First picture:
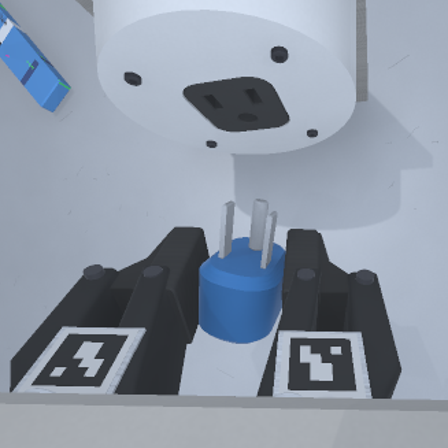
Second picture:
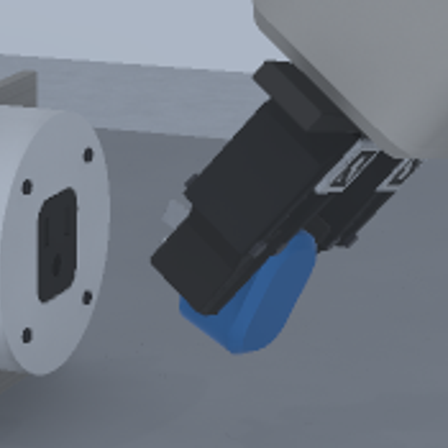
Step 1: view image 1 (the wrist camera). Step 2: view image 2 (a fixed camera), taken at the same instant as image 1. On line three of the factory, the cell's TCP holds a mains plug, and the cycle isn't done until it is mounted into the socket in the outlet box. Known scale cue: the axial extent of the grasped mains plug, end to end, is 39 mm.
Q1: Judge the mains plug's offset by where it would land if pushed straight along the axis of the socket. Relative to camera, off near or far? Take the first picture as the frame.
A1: Near

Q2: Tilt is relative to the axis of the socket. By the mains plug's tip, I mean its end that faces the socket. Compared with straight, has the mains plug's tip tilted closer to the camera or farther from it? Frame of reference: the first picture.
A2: Closer to the camera.

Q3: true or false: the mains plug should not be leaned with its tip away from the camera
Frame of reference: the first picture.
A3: false

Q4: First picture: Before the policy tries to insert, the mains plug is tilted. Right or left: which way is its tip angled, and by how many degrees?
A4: Right, 7.0 degrees

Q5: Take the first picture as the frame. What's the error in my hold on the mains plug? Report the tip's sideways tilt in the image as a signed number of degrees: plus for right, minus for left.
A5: 7.0°

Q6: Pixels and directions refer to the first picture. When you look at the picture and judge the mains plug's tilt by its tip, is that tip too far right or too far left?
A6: The tip is too far right.

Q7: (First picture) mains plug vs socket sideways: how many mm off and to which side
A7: 3.9 mm, right

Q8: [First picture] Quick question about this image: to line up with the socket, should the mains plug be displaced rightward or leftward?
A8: It should be displaced leftward.
